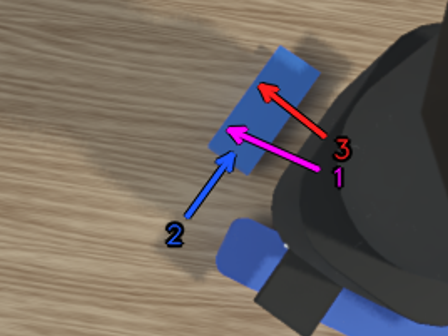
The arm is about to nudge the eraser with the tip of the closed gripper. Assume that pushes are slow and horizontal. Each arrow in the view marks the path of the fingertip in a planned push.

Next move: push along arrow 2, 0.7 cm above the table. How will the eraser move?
It slides along with almost no turn.
